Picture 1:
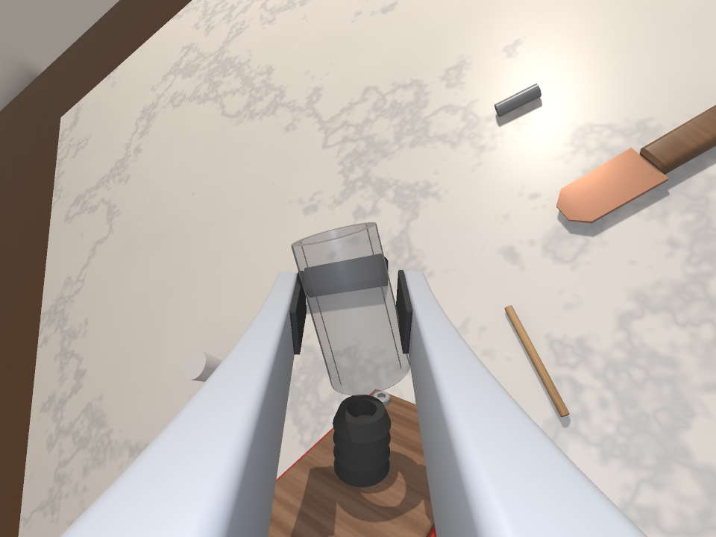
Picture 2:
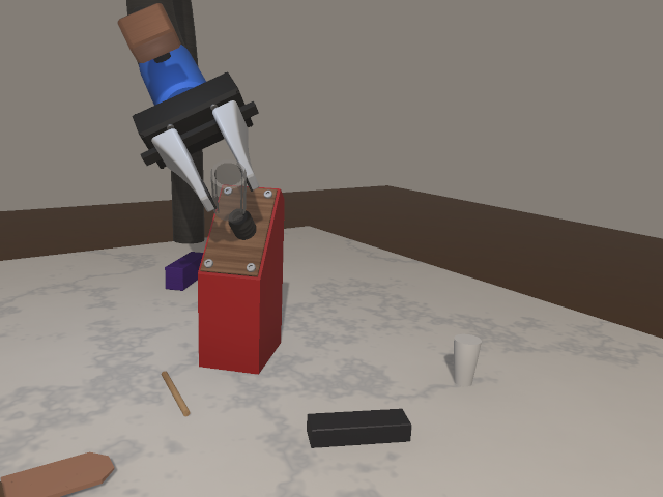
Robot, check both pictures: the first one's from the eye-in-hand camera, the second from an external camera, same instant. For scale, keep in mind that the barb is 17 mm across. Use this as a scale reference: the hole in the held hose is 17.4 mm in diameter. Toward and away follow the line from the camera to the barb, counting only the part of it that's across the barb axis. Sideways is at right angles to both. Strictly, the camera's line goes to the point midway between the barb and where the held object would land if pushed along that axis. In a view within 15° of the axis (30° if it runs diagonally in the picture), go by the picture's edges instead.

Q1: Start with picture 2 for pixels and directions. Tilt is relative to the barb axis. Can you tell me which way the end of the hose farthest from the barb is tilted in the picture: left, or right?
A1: Right
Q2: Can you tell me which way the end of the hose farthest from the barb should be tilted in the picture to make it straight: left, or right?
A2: Left
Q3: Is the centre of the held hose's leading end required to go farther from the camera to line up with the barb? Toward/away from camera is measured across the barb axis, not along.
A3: No
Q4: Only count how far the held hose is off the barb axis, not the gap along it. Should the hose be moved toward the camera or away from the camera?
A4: toward the camera
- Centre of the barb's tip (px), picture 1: [361, 408]
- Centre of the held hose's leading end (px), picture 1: [370, 373]
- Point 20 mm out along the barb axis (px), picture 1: [362, 346]
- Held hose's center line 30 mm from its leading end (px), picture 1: [343, 269]
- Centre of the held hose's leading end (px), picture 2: [229, 207]
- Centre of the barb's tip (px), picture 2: [238, 216]
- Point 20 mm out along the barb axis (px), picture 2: [230, 202]
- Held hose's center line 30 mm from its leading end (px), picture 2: [228, 182]
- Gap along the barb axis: 13 mm
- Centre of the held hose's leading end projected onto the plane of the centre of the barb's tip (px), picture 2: [234, 216]
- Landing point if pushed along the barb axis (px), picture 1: [369, 411]
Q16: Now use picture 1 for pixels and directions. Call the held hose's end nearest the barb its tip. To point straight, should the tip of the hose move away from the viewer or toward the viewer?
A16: away
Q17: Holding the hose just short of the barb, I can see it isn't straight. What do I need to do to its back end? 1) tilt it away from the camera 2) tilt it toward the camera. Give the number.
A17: 2
